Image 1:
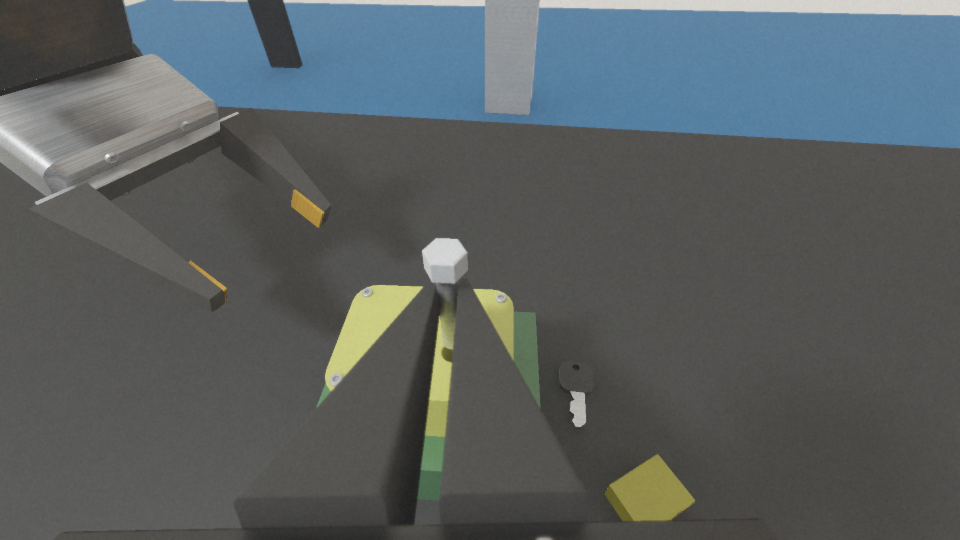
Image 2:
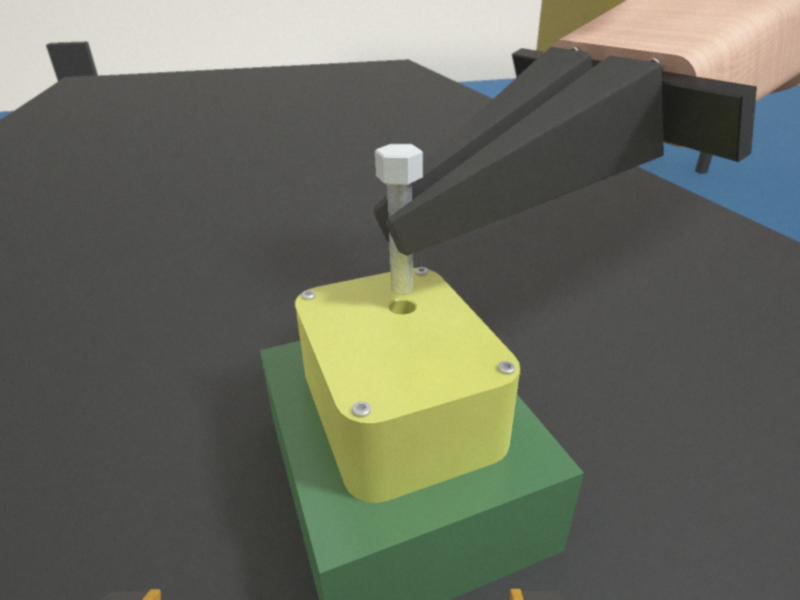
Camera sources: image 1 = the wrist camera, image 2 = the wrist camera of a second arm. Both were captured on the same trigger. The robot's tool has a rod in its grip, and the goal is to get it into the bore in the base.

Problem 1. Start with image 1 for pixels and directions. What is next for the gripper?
It's lined up and straight, so push it straight in.
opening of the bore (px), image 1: (453, 351)
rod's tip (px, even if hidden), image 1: (452, 342)
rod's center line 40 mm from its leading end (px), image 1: (445, 266)
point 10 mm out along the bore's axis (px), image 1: (451, 336)
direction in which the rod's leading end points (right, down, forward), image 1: [0.01, 0.73, 0.69]
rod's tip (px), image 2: (402, 289)
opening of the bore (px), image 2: (402, 306)
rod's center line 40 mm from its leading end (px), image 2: (399, 173)
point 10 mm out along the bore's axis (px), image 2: (401, 280)
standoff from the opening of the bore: 6 mm
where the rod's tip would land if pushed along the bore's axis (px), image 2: (402, 306)
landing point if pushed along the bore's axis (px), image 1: (453, 351)
